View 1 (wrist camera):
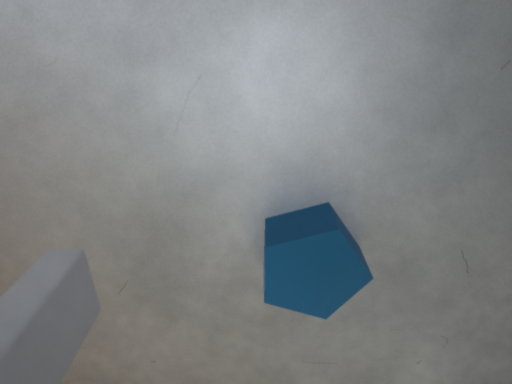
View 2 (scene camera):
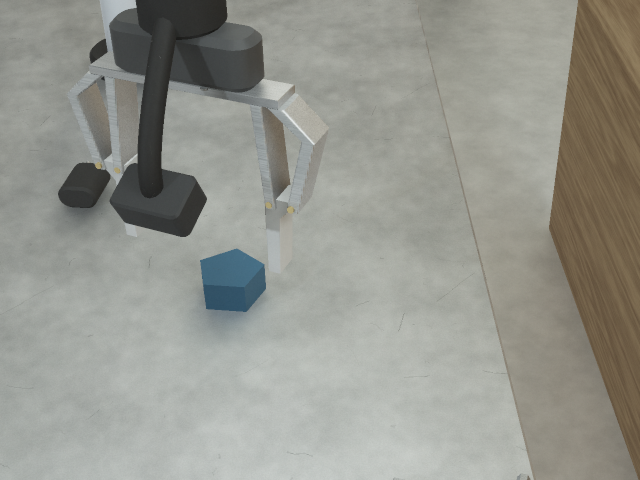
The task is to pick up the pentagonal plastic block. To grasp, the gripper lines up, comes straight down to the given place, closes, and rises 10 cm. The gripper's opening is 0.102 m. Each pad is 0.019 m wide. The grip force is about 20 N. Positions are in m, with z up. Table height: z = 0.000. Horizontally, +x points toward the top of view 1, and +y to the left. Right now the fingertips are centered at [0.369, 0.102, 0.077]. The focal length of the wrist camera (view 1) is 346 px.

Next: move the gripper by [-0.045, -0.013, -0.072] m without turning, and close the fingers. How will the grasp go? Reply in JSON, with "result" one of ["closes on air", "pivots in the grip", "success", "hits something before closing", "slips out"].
{"result": "success"}

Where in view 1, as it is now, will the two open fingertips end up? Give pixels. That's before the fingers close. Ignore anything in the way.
[202, 253] and [414, 252]

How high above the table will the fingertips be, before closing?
0.005 m

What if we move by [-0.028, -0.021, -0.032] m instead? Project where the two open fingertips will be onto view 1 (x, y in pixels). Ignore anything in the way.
[204, 282] and [492, 281]
